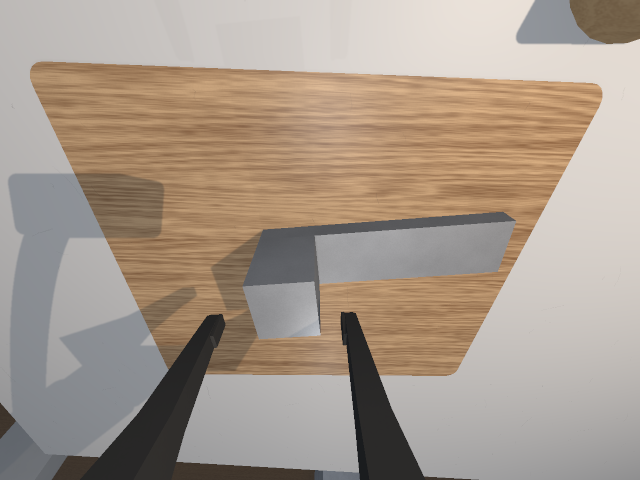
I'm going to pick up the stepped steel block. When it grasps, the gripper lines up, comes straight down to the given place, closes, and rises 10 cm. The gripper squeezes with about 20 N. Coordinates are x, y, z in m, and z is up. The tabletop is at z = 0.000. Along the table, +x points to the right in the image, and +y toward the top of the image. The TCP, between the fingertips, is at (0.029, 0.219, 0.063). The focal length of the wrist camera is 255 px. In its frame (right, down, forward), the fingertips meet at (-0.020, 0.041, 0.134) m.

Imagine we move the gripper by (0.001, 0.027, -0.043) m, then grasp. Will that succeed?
No.

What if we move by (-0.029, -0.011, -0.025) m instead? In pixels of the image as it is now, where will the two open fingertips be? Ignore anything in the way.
(193, 299) and (290, 297)

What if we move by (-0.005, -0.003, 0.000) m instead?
(216, 322) and (331, 320)
